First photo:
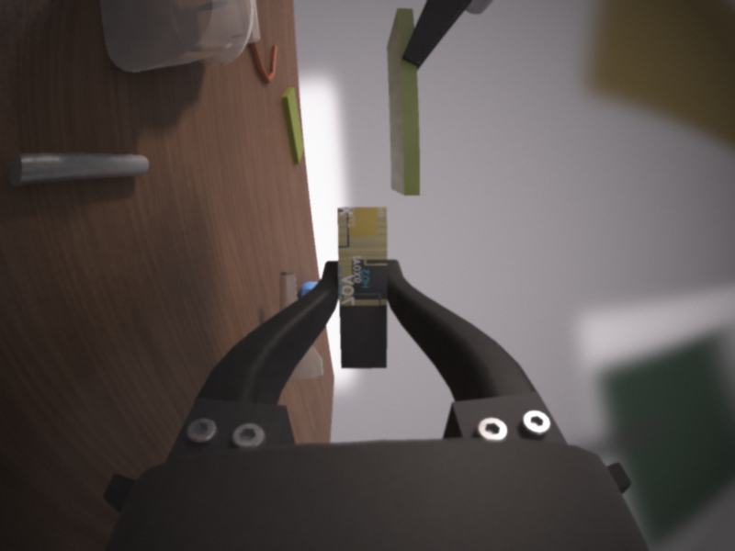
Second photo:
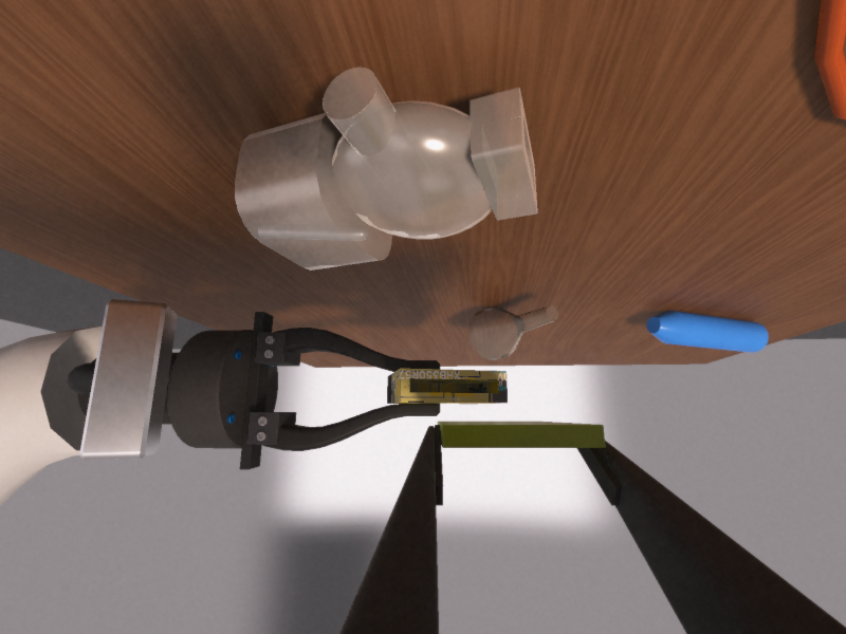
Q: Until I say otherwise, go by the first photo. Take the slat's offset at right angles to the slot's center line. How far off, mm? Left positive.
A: -19.1 mm

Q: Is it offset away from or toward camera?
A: Away

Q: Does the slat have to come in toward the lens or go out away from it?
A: in

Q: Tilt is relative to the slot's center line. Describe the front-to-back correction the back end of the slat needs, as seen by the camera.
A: Leaning away from the camera

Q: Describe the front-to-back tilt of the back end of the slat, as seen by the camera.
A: Leaning toward the camera

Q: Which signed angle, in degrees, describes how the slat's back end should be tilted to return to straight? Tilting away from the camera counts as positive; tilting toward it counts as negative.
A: +12°
